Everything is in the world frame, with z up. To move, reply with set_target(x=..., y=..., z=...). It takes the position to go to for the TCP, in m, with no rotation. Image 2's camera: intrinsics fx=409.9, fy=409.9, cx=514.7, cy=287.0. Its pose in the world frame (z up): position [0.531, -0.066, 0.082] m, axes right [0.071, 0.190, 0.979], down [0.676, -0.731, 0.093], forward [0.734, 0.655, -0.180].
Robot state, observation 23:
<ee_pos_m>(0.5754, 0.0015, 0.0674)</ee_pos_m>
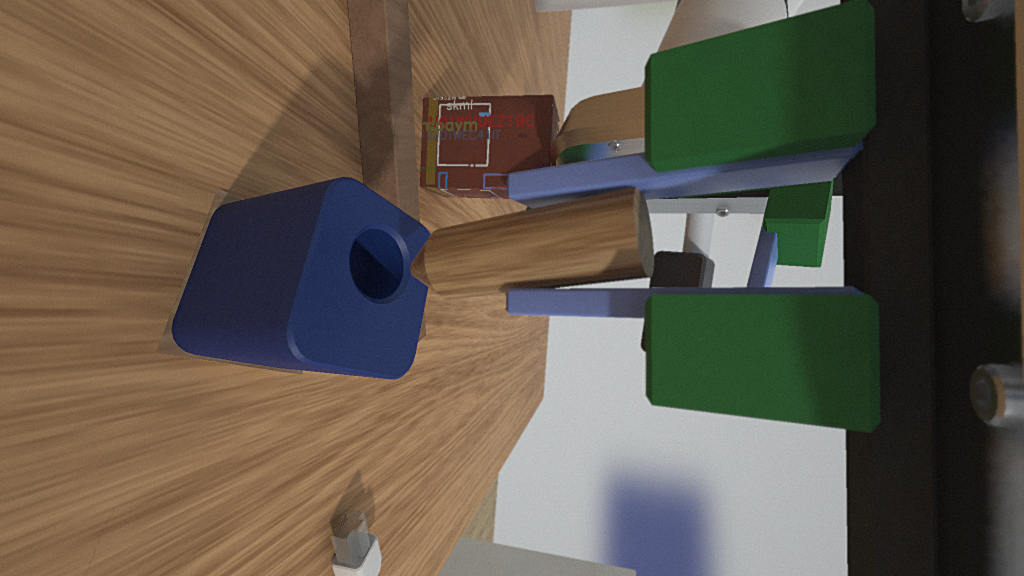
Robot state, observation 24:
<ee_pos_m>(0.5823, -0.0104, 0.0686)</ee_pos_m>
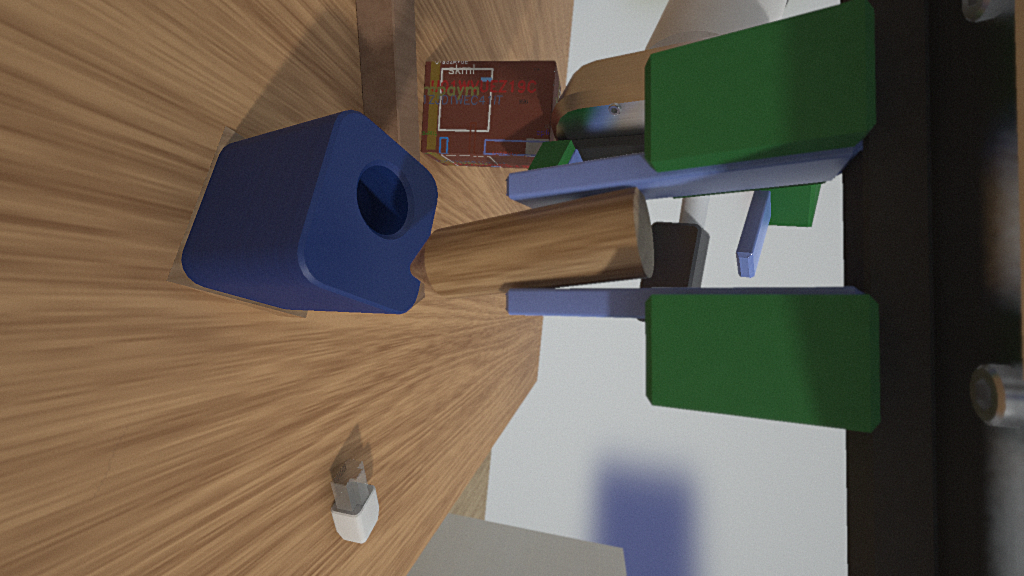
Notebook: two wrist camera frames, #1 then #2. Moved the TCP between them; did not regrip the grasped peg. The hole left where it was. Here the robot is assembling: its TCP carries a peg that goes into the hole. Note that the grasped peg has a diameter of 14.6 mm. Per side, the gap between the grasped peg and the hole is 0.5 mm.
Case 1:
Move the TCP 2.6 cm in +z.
set_target(x=0.5823, y=-0.0104, z=0.0946)
